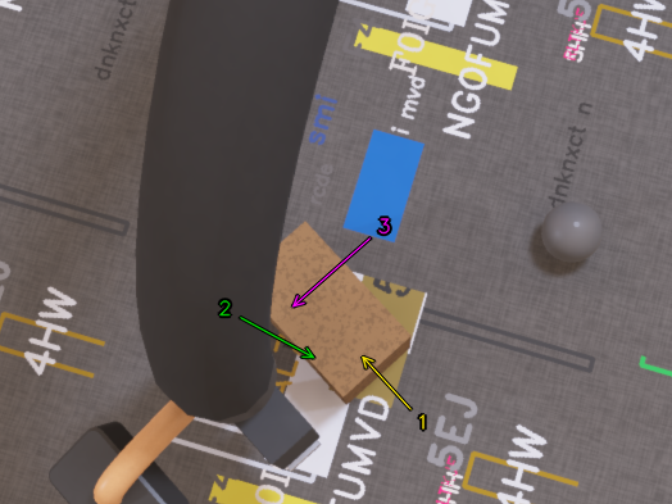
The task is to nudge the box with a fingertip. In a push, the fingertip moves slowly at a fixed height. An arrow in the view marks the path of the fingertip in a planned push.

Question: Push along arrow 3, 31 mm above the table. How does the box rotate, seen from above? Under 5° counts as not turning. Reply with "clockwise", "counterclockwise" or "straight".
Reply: counterclockwise
